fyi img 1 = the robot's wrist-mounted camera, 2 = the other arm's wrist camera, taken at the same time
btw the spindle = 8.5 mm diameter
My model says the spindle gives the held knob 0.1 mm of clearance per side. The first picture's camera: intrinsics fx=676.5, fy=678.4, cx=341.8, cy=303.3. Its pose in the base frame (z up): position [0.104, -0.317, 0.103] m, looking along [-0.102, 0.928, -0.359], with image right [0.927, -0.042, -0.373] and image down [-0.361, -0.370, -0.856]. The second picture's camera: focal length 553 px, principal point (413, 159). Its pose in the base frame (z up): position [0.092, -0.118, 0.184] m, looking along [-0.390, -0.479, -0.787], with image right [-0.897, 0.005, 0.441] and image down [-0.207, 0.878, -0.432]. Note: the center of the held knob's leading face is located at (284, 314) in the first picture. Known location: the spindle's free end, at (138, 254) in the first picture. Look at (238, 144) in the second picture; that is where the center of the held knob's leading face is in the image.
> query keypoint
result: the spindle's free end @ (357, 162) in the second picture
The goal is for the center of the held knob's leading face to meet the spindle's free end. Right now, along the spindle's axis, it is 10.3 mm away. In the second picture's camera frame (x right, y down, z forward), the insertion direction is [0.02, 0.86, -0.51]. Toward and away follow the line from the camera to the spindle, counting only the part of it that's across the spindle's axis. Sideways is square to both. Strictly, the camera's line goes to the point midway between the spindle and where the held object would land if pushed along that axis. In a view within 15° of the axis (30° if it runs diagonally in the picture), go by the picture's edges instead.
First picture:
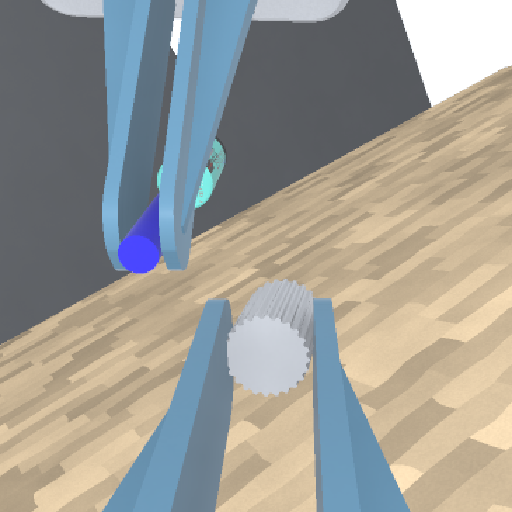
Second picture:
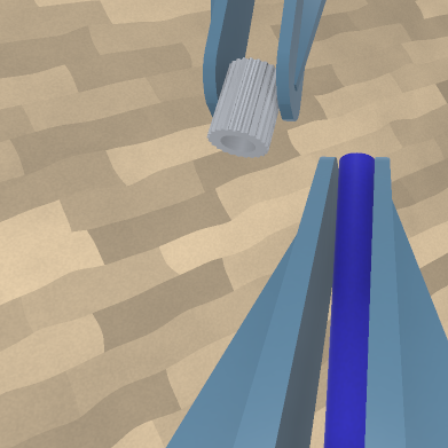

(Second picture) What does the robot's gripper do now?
Tilt the held knob's rear end 6 deg to the left and 6 deg further from the camera, pivoting on its leading end. Move the held knob 28.6 mm to the right and 14.4 mm nearer to the camera. Then guide it straight on.
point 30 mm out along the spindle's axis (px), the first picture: (99, 314)
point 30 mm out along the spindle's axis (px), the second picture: (360, 62)
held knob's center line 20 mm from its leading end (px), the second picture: (256, 79)
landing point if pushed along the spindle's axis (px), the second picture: (232, 179)
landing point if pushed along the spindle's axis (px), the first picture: (285, 294)

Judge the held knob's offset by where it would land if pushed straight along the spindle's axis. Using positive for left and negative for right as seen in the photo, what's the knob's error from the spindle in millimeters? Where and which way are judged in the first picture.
-32.0 mm

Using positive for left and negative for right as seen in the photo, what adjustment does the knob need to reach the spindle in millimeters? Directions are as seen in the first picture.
+32.0 mm
